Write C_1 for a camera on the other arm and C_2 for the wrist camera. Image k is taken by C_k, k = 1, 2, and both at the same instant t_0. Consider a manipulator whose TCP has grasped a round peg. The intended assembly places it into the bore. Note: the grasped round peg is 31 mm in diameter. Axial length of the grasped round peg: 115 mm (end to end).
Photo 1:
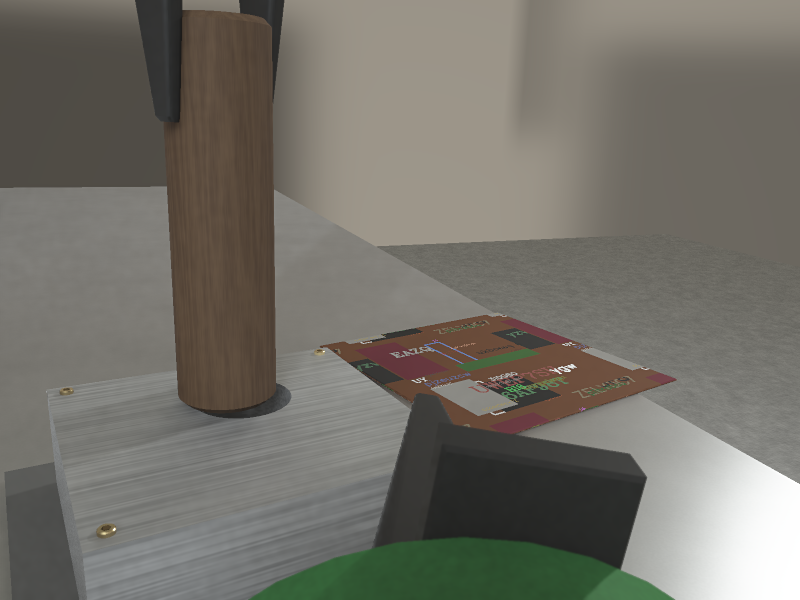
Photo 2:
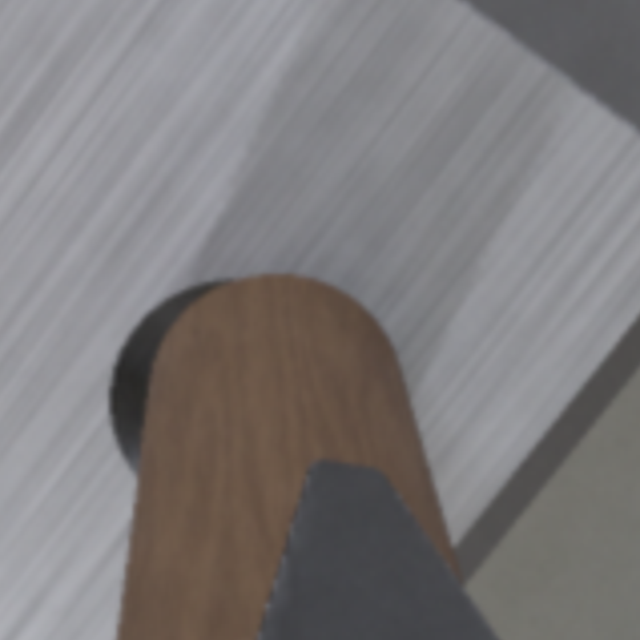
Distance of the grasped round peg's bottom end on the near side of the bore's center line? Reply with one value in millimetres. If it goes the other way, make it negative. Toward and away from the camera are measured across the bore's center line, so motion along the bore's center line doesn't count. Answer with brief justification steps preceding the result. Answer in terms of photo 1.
Photo 1: tip at [228, 395], bore at [243, 397]
Photo 2: tip at [276, 392], bore at [235, 402]
Let g be the gap along the axis, d the offset away from photo 1's camera, and s the offset to the right in photo 1
s ≈ -4.7 mm
In photo 1 it looks 0.9 mm out along the axis: 0.92 g + 0.4 d = 0.9
In photo 2 it looks -1.1 mm out along the axis: 0.28 g + 0.77 d + 0.58 s = -1.1
Solving: g = 0.1 mm, d = 2.1 mm
Final answer: -2.1
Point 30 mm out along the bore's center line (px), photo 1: [240, 309]
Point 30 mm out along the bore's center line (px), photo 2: [236, 479]
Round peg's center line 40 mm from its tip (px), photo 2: [284, 499]
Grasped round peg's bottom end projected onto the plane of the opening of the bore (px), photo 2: [276, 392]
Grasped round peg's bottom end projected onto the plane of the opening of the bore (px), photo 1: [228, 396]
